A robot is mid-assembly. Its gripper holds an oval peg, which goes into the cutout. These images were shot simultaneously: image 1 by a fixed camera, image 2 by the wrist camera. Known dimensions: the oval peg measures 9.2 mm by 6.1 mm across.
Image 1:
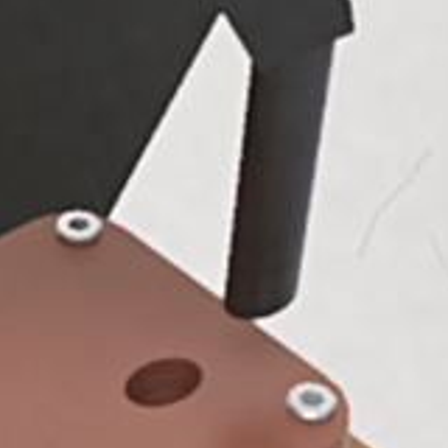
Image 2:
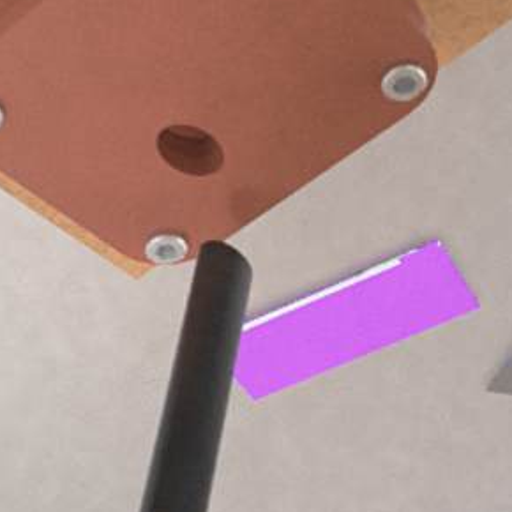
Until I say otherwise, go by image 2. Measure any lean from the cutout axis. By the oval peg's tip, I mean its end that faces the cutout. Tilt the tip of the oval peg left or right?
Left

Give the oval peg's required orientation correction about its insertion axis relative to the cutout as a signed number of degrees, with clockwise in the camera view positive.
-11°

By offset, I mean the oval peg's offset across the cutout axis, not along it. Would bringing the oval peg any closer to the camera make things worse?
No

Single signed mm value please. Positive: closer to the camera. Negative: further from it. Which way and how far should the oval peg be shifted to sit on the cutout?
10.5

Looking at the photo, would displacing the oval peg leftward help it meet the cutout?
Yes

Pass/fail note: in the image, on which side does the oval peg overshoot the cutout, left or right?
Right

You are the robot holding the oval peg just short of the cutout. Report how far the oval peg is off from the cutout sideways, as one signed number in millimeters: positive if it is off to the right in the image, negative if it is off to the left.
+2.5 mm
